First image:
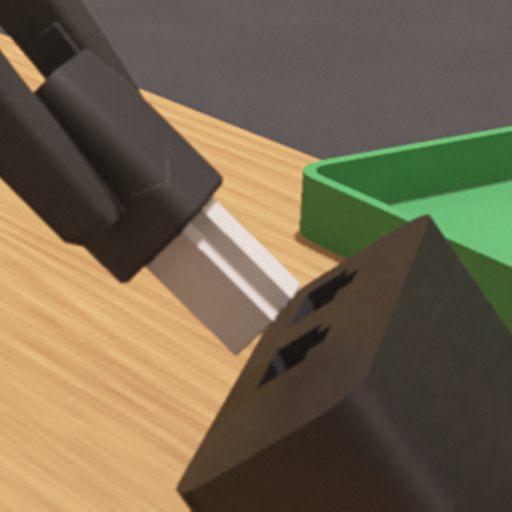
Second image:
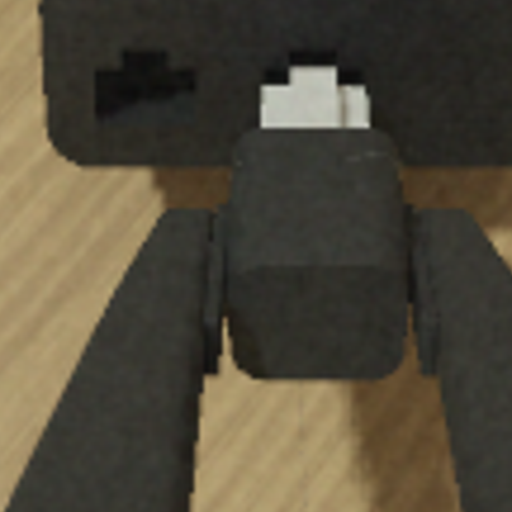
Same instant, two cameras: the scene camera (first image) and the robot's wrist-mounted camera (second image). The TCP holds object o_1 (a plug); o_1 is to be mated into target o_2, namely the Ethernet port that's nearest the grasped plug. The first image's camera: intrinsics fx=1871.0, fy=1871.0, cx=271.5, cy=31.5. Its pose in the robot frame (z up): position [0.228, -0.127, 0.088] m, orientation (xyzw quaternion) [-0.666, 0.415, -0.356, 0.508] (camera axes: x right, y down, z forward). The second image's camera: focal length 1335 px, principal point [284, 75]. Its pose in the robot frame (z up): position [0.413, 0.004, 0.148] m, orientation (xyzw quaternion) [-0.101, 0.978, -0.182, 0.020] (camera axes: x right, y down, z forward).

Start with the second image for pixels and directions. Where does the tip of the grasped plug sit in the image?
[313, 110]
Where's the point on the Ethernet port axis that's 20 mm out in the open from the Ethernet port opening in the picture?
[316, 157]
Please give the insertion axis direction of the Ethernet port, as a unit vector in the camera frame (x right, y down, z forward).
[0.00, -0.30, 0.95]
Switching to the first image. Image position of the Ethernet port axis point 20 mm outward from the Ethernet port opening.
[193, 218]
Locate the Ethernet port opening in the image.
[289, 355]
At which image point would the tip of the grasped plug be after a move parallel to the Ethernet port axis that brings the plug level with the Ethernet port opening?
[289, 355]
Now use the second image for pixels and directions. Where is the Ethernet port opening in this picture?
[312, 96]
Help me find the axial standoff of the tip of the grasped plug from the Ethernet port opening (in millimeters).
5.0 mm
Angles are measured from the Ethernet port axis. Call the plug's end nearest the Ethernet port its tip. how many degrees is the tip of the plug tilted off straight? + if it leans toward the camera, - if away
+11°
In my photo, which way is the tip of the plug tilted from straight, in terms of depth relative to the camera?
Toward the camera
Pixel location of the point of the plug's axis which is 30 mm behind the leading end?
[316, 269]
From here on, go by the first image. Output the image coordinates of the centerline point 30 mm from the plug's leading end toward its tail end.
[86, 143]
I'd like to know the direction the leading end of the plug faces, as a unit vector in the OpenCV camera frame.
[0.71, 0.70, 0.00]
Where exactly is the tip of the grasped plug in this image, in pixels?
[265, 321]
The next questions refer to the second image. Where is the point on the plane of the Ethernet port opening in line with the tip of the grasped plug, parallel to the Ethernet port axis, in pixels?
[312, 96]
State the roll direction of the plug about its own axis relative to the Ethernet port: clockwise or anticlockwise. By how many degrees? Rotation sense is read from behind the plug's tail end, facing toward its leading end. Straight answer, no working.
0°
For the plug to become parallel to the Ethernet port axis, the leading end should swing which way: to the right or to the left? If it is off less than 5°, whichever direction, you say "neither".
neither
